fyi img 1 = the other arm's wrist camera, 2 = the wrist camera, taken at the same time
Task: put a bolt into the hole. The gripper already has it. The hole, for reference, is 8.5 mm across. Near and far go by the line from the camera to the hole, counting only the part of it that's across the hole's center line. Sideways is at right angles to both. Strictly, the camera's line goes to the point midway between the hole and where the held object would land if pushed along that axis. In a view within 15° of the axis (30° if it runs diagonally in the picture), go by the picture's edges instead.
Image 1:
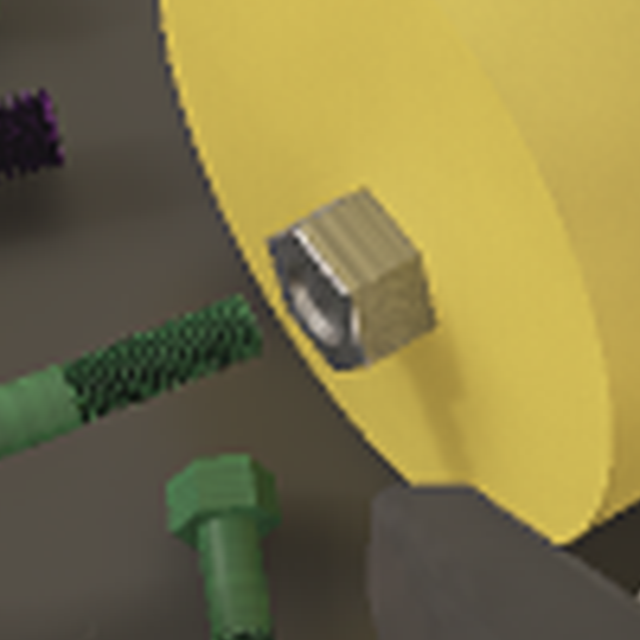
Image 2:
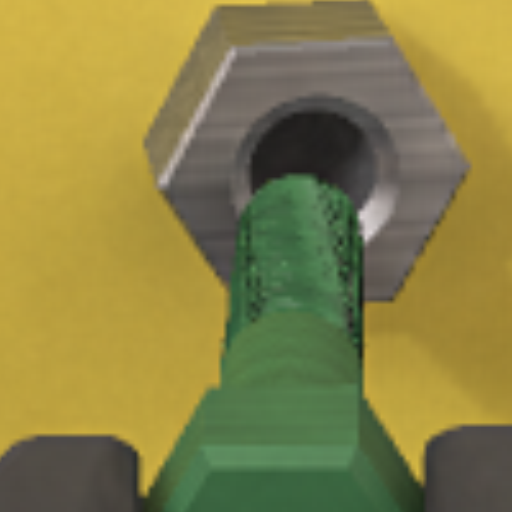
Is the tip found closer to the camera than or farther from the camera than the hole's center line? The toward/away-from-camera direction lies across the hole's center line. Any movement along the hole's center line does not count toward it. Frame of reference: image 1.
farther
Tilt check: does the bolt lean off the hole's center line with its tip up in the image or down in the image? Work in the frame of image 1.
down
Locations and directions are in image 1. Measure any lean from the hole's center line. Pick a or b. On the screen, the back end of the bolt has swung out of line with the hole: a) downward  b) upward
b
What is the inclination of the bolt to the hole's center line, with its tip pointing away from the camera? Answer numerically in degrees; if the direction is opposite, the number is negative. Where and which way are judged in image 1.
-4
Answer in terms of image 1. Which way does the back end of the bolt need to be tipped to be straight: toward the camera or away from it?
The back end needs to be tipped toward the camera.
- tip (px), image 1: [250, 324]
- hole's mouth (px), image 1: [314, 303]
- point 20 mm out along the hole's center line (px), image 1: [170, 385]
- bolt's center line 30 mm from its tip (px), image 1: [12, 418]
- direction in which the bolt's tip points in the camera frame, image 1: [0.92, -0.37, 0.14]
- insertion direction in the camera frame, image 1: [0.84, -0.50, 0.21]
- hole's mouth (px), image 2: [316, 178]
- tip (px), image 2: [299, 233]
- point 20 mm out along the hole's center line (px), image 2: [365, 284]
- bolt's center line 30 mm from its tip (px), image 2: [289, 427]
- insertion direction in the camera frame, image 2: [-0.15, -0.43, 0.89]
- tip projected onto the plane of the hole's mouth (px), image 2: [283, 195]
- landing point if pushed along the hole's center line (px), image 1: [303, 294]
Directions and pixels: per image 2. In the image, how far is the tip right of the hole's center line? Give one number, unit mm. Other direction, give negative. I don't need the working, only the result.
-2.4
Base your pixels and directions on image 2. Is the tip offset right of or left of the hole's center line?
left
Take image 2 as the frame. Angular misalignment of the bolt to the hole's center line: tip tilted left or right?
right
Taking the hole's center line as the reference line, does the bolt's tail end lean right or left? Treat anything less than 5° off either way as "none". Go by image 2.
left
